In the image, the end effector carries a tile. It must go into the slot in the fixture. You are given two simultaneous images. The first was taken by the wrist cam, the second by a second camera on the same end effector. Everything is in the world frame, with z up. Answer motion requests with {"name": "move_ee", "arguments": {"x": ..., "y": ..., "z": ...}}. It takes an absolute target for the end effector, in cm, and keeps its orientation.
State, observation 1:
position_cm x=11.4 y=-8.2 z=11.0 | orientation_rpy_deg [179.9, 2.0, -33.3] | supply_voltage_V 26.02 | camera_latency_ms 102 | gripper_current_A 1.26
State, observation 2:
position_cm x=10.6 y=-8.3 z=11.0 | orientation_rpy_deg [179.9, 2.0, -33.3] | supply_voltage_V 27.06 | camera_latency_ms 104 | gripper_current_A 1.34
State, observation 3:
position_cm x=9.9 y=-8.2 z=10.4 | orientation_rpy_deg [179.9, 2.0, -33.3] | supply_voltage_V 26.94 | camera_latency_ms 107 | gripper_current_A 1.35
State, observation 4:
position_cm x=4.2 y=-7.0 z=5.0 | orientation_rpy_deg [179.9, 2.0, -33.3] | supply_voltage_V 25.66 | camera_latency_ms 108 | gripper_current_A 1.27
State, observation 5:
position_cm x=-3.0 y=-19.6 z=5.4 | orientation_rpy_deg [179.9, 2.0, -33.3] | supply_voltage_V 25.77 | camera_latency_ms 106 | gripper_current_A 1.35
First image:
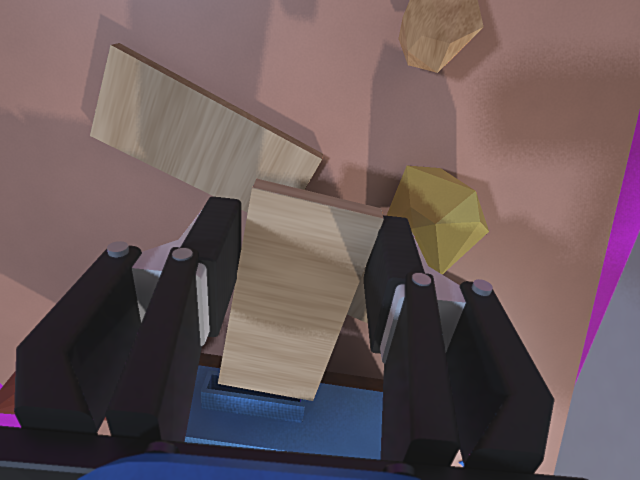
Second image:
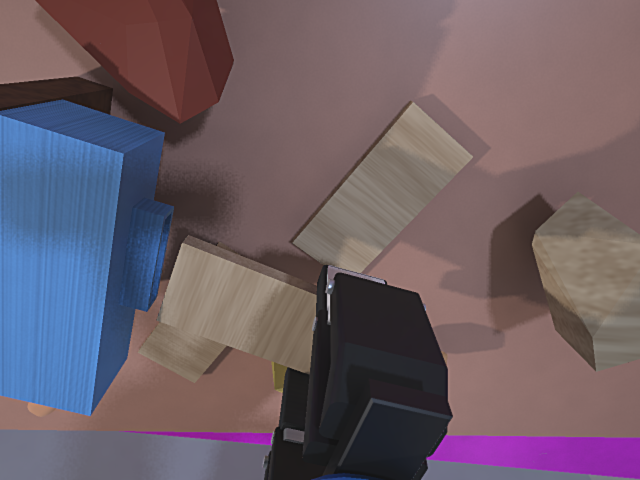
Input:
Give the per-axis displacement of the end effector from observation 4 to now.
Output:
x=-7.2 y=-12.6 z=0.4
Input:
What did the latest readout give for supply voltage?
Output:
25.77 V
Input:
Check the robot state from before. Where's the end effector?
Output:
x=-3.0 y=-19.6 z=5.4
